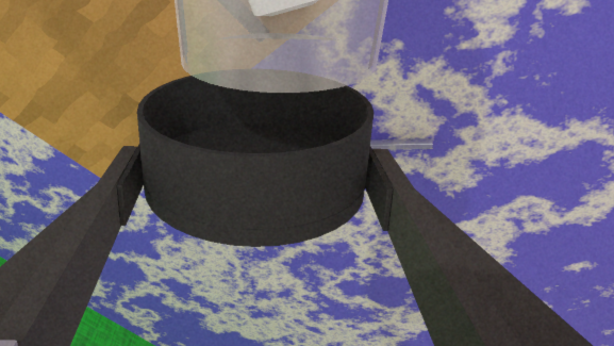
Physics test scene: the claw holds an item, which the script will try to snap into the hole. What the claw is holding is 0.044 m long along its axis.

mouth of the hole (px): [254, 104]
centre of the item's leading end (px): [277, 59]
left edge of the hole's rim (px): [145, 102]
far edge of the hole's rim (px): [256, 70]
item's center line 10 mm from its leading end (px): [278, 21]
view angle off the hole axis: 69°
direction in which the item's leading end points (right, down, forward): [0.01, 0.89, 0.46]
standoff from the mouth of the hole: 9.9 mm
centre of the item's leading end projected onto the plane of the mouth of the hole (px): [276, 95]
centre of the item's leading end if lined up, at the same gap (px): [254, 67]
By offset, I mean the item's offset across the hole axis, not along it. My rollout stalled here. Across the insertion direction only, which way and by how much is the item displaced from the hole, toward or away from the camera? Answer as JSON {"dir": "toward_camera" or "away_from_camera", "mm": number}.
{"dir": "away_from_camera", "mm": 7.3}
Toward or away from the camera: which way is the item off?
Away from the camera
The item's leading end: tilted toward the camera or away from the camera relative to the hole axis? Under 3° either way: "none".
none
